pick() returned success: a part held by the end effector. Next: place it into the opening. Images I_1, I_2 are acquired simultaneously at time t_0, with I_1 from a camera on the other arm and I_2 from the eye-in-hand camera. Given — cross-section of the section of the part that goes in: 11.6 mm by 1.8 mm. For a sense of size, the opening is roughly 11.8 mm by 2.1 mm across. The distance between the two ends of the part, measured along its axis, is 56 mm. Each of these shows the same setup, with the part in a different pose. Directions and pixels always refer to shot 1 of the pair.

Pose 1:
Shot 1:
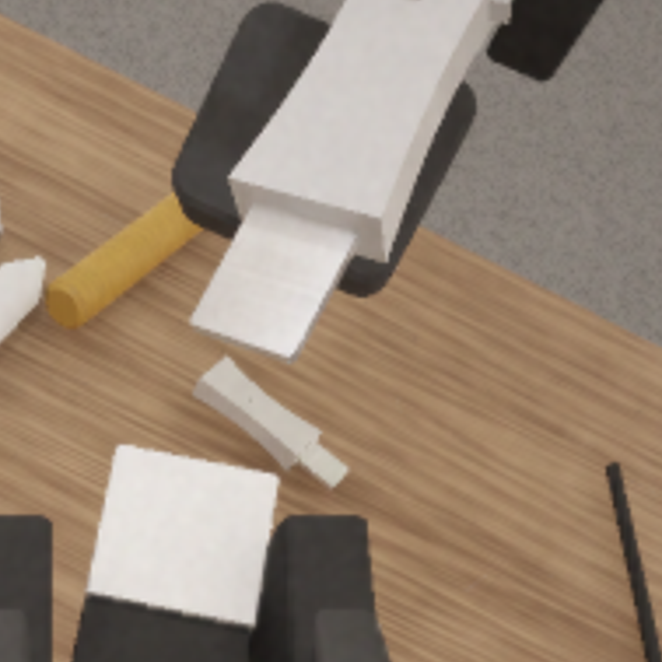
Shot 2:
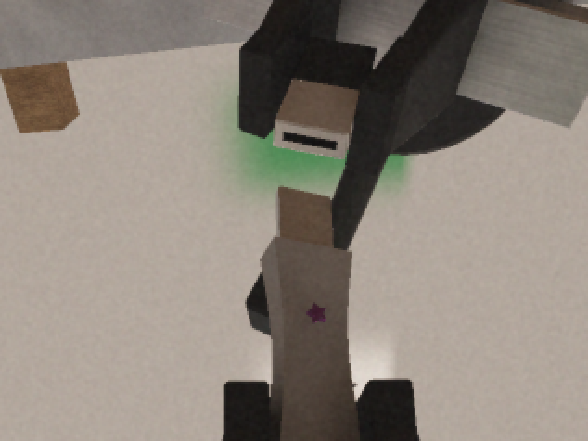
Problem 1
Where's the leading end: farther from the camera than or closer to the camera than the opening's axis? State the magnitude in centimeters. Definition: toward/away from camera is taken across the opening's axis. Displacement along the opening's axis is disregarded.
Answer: closer, 0.22 cm

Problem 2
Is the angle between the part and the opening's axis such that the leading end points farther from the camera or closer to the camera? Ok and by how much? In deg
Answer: farther, 11°

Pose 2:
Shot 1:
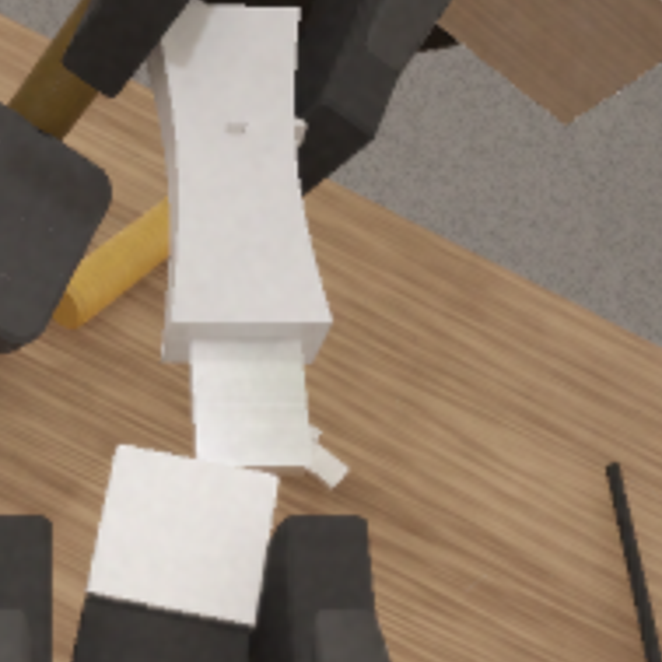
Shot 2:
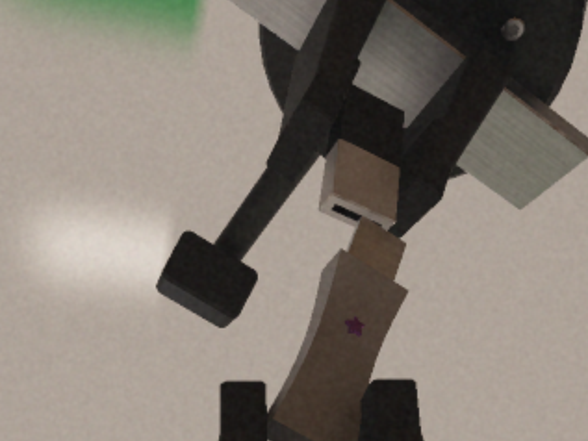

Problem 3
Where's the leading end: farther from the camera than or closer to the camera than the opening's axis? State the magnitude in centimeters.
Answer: farther, 0.18 cm

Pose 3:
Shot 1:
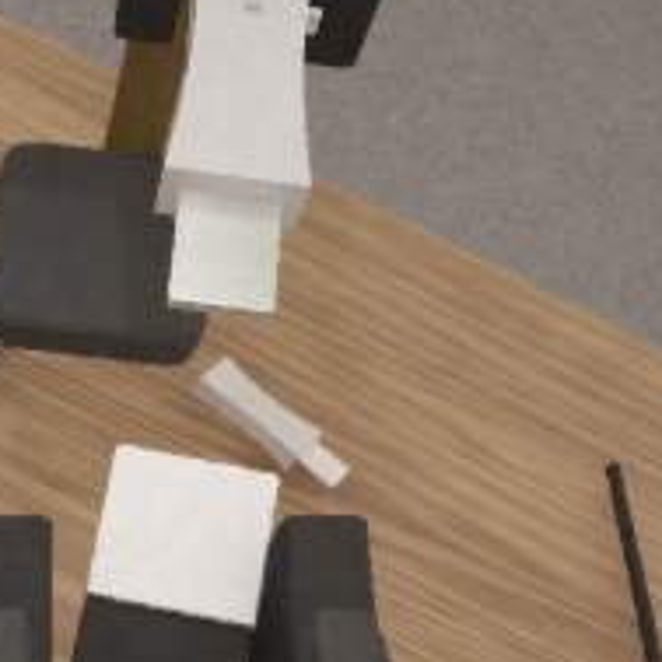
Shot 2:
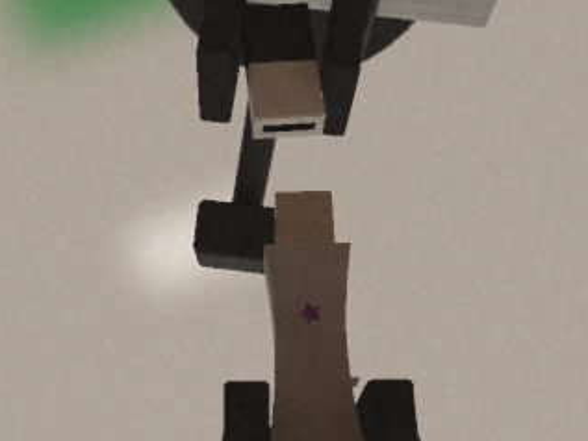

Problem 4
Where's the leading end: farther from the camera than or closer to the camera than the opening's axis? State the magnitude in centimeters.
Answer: farther, 0.56 cm

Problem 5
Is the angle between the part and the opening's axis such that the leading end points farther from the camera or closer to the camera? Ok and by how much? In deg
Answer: 0°

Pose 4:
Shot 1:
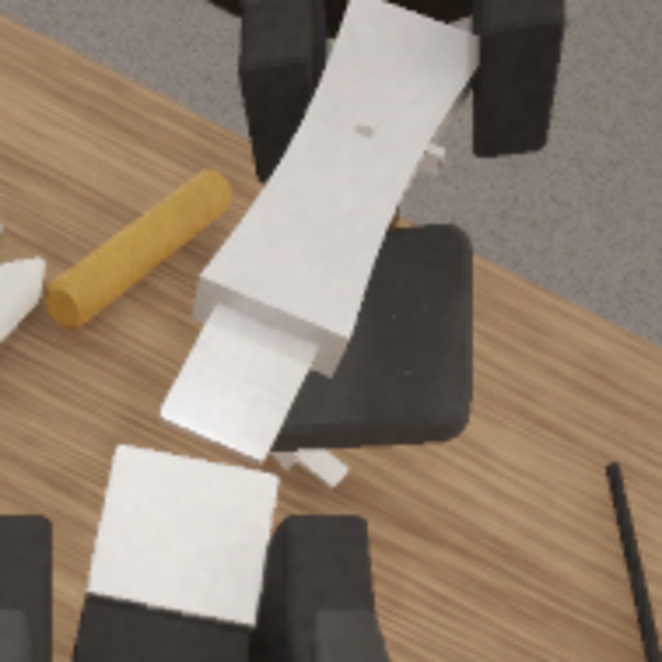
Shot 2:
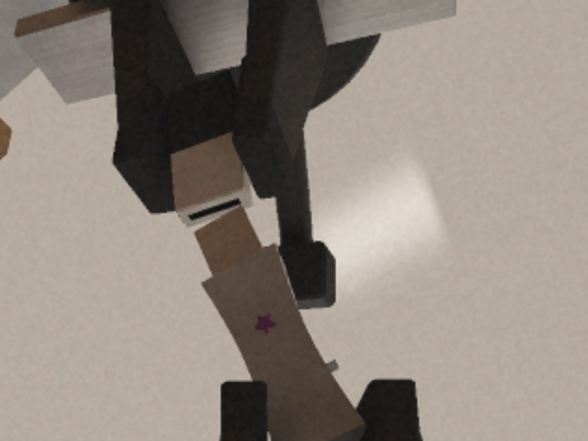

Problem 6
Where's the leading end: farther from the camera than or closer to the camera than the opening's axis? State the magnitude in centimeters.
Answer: farther, 0.13 cm

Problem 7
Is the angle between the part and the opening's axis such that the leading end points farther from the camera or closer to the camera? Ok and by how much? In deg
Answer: 0°

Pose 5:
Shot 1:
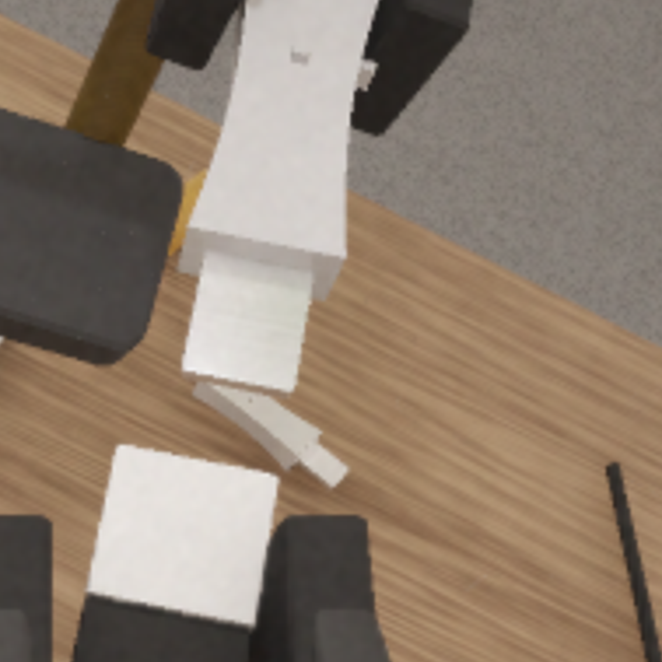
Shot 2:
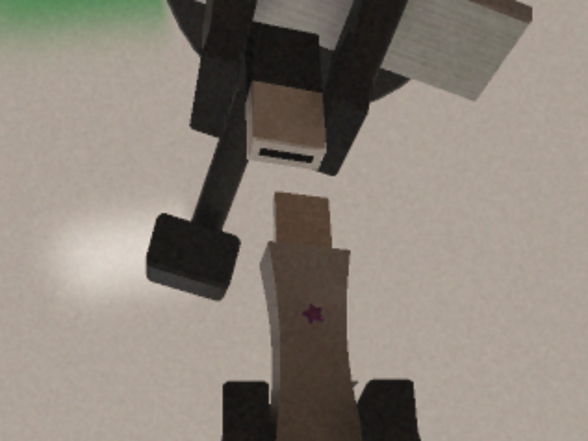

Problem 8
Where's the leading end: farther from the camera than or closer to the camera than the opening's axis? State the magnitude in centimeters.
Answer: farther, 0.05 cm

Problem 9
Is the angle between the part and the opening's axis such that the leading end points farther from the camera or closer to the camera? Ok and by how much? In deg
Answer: 0°
